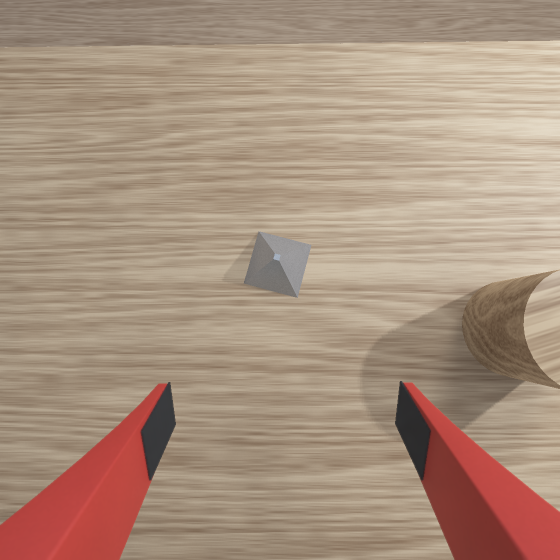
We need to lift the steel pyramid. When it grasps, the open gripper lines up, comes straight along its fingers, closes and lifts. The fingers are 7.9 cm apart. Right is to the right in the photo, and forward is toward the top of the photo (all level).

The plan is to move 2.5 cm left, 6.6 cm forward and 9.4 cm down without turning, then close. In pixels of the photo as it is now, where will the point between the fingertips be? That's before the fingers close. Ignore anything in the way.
(247, 266)

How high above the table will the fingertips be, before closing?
1.8 cm

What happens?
It slips out of the fingers as they lift.
